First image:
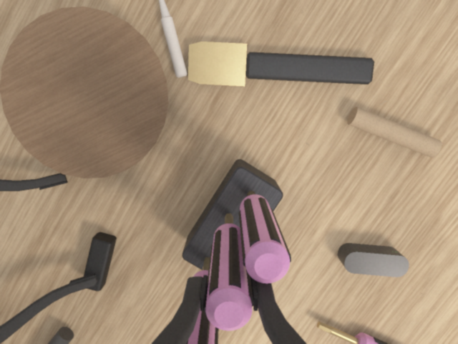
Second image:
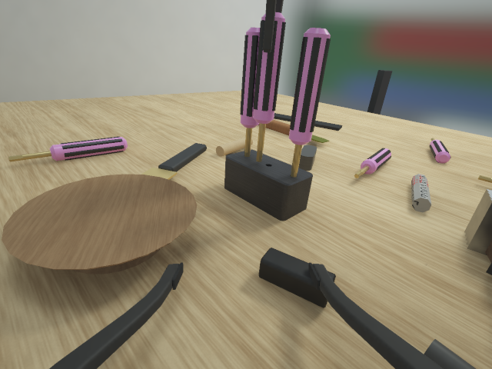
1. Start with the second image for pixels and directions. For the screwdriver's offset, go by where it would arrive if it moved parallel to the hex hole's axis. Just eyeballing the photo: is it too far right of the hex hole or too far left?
It's too far left.
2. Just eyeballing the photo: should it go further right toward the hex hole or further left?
It should go further right.
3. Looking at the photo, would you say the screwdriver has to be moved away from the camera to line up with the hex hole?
No
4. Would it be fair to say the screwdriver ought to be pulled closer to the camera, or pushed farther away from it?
pulled
